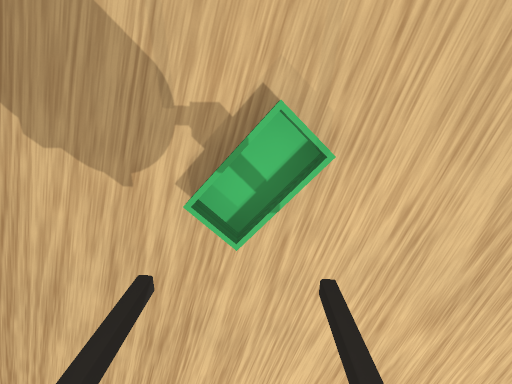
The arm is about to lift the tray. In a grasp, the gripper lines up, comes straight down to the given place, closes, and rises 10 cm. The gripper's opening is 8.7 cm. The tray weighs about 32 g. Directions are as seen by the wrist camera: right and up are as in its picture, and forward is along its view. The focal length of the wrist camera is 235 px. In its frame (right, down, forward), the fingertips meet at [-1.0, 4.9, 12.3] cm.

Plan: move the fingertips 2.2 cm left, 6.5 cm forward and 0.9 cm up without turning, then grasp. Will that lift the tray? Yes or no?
No
